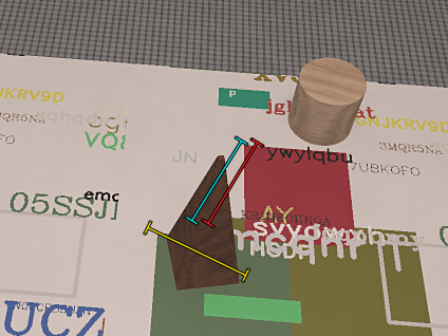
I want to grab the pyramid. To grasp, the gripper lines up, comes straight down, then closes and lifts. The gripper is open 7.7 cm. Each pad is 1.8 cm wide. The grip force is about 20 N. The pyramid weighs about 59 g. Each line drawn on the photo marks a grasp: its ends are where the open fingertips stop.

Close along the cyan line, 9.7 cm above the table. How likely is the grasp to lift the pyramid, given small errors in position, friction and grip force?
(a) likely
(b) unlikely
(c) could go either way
a
